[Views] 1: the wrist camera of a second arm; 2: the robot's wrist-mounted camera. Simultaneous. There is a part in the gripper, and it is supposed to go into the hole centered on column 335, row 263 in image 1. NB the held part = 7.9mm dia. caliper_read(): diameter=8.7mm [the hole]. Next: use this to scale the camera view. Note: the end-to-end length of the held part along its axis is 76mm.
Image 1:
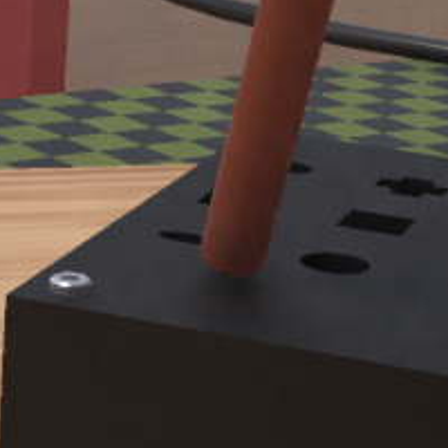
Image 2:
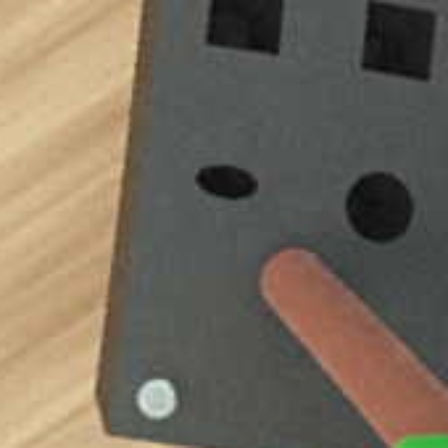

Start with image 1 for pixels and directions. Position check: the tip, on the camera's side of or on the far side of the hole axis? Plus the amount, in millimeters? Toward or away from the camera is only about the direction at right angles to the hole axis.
camera's side, 7 mm
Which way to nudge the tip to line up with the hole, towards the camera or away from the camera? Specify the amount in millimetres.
away, 7 mm
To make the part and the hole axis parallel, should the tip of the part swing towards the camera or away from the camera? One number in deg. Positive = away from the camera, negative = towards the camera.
-19
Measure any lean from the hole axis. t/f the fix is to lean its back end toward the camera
false
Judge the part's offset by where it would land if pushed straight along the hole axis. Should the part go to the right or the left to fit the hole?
It should go to the right.
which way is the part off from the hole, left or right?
left
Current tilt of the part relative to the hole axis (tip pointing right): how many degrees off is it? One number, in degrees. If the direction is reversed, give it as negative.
-8
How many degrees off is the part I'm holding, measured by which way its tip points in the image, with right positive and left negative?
-8°
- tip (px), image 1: (230,261)
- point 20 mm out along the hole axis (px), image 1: (351,103)
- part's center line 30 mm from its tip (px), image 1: (284,48)
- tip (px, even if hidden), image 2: (288,276)
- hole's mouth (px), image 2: (379,207)
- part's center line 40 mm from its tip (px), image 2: (427,428)
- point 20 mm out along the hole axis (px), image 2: (423,207)
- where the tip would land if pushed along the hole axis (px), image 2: (287,276)
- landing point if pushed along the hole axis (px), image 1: (230,270)
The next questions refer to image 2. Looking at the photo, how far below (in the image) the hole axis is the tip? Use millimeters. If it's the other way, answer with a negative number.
9
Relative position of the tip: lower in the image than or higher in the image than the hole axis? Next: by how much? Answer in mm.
lower, 9 mm
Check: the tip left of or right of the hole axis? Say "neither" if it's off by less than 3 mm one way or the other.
left
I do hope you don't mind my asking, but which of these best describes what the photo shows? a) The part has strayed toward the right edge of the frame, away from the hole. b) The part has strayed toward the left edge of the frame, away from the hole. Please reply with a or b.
b
